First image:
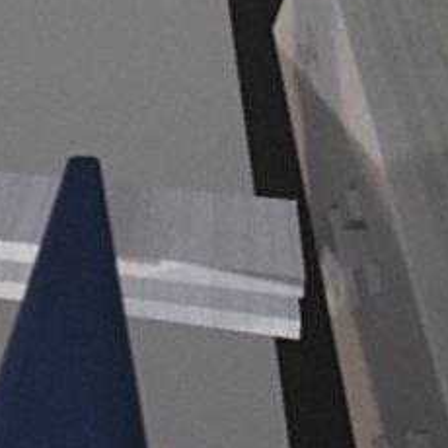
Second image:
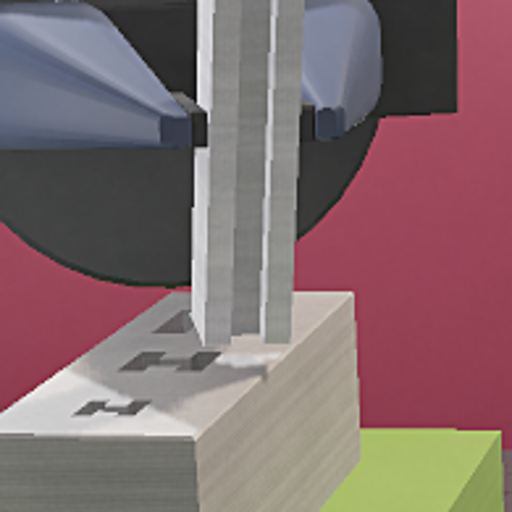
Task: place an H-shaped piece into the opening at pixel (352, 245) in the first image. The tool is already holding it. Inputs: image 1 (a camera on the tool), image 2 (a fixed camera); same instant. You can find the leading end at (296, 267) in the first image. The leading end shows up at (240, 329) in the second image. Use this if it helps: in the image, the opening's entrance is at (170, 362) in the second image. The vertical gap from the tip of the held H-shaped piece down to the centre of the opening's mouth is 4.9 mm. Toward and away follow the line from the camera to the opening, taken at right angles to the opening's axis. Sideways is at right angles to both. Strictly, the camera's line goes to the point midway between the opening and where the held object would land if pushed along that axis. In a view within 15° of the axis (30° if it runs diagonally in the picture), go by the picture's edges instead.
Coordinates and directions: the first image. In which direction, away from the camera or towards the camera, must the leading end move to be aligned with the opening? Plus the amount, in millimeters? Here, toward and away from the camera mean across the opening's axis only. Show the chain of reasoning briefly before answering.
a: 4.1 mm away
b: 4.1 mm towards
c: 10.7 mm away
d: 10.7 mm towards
The first image: leading end at (296, 267), opening at (352, 245)
The second image: leading end at (240, 329), opening at (170, 362)
Let g be the gap along the axis, d the offset away from the first image's camera, and s the offset downward in the first image
s ≈ 2.8 mm
In the first image it looks 8.1 mm out along the axis: 0.95 g + 0.33 d = 8.1
In the second image it looks 10.6 mm across the axis (right is positive): 0.86 d + 0.51 s = 10.6
Solving: g = 4.8 mm, d = 10.7 mm
Answer: d
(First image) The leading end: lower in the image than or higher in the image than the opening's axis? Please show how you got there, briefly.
Leading end at (296, 267), opening at (352, 245)
Gap along the axis ≈ 4.9 mm
Pushed straight in, it lands at (330, 267)
Its miss has a component of 22.7 px down in the image
Scale that way ≈ 8.17 px/mm
Offset = 22.7 / 8.17 = 2.8 mm
Answer: lower
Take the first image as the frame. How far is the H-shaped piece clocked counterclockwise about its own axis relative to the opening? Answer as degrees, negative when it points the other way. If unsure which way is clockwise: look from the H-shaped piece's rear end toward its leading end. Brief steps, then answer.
Across its leading end, its midline runs from (292, 230) to (301, 309)
Matched to the opening, that would run from (294, 221) to (299, 317)
So it's rolled about 24° counterclockwise
Answer: 24
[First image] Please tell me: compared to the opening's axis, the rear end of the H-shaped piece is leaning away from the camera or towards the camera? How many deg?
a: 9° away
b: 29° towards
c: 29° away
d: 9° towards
a
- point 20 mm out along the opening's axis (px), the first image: (202, 244)
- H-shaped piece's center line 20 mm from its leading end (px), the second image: (244, 200)
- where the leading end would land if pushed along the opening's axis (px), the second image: (241, 361)
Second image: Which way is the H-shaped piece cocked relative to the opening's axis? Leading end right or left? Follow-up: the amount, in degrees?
5° left
